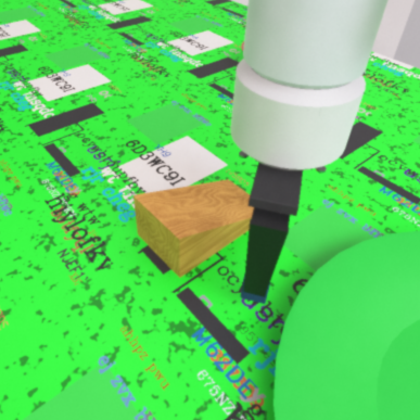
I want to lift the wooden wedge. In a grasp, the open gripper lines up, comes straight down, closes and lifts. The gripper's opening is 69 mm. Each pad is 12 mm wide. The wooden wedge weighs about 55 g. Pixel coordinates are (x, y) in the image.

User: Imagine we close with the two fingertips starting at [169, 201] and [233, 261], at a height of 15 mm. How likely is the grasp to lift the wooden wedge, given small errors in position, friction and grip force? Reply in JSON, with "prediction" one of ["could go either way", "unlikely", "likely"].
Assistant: {"prediction": "could go either way"}
